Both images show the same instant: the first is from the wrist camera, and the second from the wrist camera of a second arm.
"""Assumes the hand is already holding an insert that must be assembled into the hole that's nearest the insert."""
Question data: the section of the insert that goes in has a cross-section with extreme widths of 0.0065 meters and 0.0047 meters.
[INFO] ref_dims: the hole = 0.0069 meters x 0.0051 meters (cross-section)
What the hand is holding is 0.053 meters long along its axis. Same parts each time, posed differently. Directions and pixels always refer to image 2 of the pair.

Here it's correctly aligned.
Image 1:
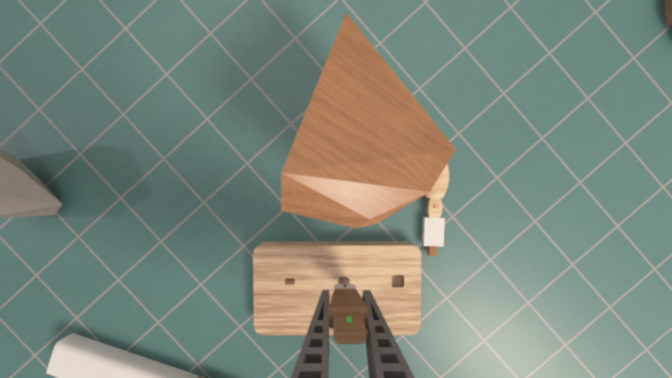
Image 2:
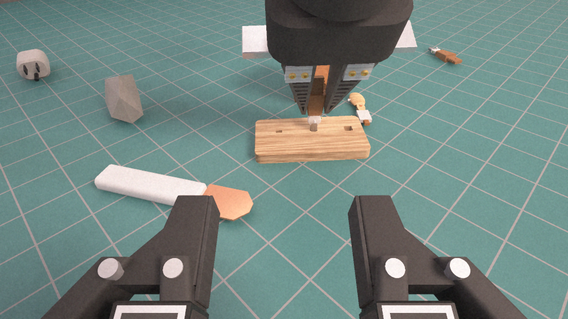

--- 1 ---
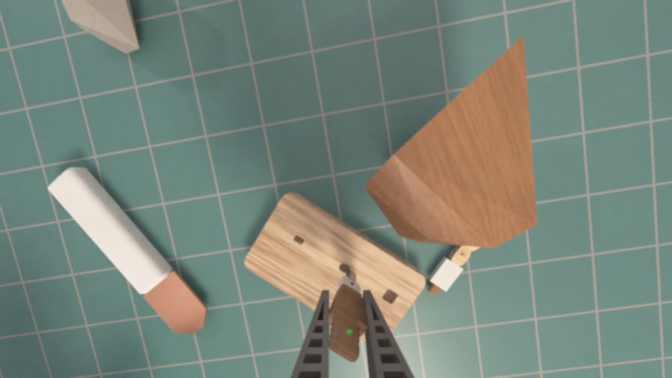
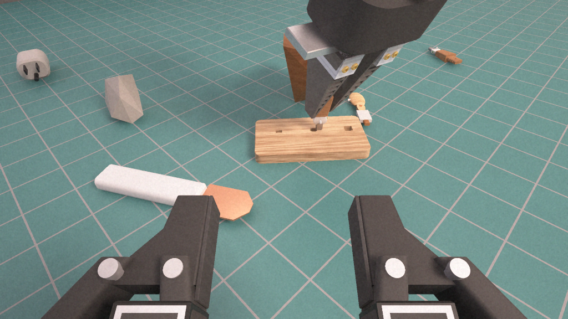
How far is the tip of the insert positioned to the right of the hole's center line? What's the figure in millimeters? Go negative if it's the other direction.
4.8
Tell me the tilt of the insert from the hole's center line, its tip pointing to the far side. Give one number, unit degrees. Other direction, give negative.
9

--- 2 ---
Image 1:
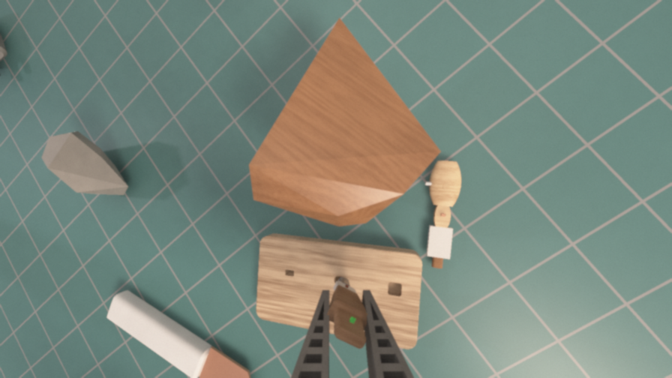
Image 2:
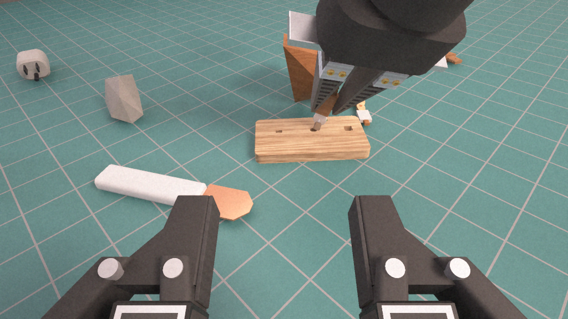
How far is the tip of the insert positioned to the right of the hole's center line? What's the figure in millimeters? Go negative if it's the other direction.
2.6
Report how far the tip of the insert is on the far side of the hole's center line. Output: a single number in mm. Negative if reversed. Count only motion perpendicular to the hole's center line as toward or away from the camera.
0.8
